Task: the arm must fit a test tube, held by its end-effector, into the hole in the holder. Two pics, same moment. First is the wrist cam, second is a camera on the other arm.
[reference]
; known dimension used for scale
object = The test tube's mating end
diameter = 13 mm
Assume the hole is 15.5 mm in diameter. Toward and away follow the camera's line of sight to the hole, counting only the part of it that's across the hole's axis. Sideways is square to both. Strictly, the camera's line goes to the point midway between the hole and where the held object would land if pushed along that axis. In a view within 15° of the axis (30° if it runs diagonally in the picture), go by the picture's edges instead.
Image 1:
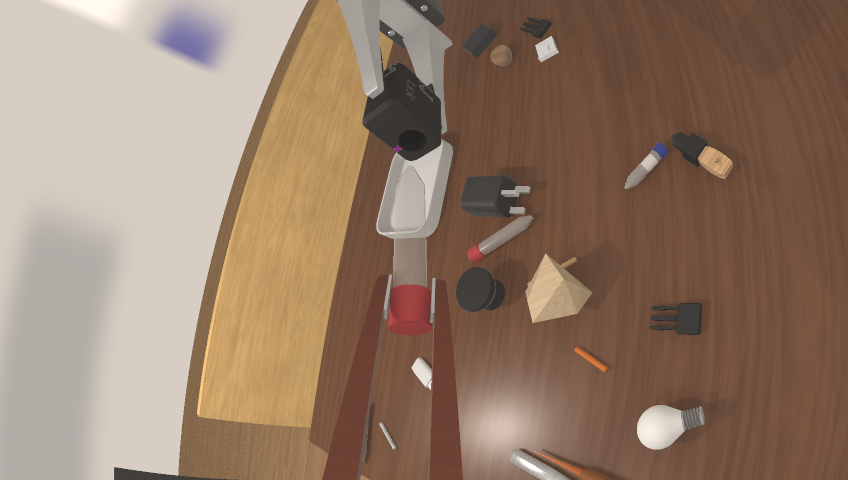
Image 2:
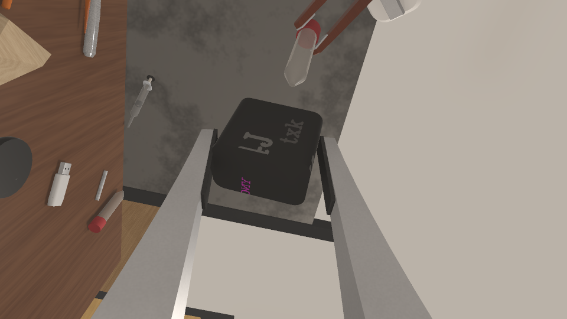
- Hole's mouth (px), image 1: (412, 140)
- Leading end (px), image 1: (410, 167)
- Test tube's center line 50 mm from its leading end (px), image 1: (410, 262)
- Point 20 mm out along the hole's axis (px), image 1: (410, 167)
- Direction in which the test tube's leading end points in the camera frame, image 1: [-0.02, -0.84, 0.54]
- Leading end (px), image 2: (292, 84)
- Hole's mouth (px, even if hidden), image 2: (267, 118)
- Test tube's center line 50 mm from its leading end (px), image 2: (304, 45)
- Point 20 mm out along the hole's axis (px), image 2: (277, 98)
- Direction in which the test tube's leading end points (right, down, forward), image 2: [-0.18, 0.66, -0.73]
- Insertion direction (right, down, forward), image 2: [-0.22, 0.64, -0.74]
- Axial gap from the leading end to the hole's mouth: 28 mm
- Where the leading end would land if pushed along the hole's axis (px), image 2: (280, 111)
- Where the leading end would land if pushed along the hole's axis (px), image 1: (413, 129)
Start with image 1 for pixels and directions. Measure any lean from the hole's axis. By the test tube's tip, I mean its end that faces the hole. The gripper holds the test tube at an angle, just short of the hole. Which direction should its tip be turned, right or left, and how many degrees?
Right, 2.4 degrees
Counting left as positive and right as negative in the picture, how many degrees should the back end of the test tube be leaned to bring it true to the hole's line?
2.4°
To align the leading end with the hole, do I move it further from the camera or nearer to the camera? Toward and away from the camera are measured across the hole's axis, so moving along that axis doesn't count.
Further
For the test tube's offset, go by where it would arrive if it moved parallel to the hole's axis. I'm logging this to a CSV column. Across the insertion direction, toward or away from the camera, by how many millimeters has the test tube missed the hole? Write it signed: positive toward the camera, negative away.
8
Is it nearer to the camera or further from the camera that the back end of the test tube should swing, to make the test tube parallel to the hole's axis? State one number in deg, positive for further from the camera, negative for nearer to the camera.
-1.1
